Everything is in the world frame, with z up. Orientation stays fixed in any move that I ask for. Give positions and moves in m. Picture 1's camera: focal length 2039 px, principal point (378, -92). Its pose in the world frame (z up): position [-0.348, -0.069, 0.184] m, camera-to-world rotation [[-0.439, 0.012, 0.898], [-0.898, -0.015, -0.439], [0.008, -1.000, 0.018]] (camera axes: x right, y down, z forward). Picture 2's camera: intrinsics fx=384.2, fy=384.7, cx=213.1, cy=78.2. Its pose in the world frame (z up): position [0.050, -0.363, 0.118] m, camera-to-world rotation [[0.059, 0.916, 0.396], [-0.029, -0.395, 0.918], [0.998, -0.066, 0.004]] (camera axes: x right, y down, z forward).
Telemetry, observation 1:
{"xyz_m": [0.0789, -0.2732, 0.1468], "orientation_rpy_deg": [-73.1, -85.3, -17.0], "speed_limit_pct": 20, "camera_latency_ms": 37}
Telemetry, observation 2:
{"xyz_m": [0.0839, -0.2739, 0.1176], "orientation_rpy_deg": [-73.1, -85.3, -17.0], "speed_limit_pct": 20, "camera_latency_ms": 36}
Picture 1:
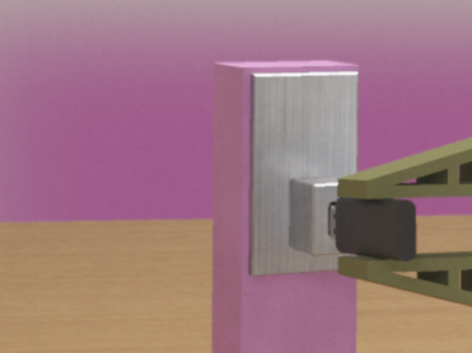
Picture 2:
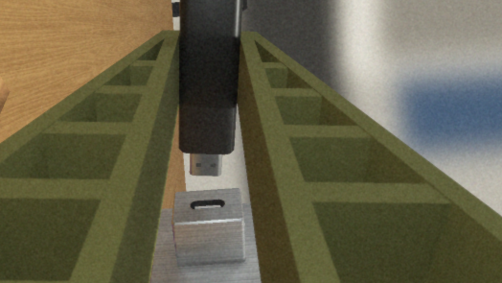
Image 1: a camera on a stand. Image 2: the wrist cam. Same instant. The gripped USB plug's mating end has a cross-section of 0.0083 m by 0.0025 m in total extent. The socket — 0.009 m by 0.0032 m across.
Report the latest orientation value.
[-73.1, -85.3, -17.0]

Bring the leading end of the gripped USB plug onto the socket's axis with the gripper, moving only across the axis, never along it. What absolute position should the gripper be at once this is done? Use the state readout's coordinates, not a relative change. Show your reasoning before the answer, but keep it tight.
Now at [0.0839, -0.2739, 0.1176]
Move by [0.0000, -0.0031, 0.0000]
x: 0.0839 + 0.0000 = 0.0839
y: -0.2739 - 0.0031 = -0.2770
z: 0.1176 + 0.0000 = 0.1176
Final answer: [0.0839, -0.2770, 0.1176]

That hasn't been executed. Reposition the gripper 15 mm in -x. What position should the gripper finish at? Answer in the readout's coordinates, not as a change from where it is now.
[0.0689, -0.2739, 0.1176]

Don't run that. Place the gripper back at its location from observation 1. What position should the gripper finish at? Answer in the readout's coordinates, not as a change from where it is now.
[0.0789, -0.2732, 0.1468]
